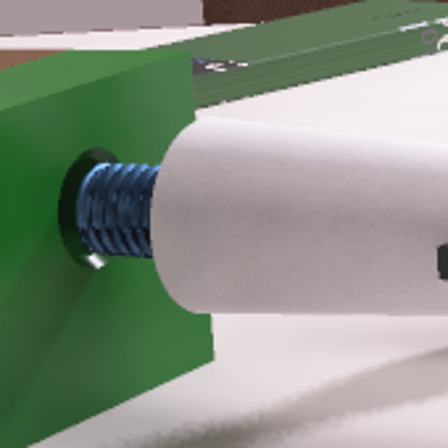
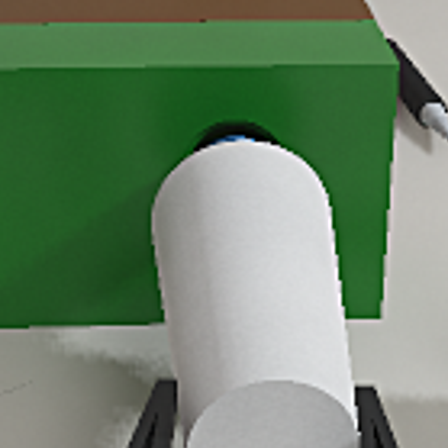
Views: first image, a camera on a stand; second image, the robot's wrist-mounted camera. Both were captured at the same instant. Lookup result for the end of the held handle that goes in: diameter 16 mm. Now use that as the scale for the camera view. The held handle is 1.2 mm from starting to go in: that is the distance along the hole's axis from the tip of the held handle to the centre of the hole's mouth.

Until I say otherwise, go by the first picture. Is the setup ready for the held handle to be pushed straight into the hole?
Yes. It's lined up and straight, so slide it straight in.
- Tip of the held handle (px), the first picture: (100, 208)
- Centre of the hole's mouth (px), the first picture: (95, 208)
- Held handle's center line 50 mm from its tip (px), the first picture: (364, 225)
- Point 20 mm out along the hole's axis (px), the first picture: (194, 214)
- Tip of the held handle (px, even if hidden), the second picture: (234, 171)
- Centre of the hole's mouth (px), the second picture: (233, 168)
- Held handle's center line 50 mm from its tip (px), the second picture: (253, 307)
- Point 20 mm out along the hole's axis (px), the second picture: (240, 215)
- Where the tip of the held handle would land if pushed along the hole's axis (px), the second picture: (233, 168)
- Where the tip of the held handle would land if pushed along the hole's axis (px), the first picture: (94, 208)
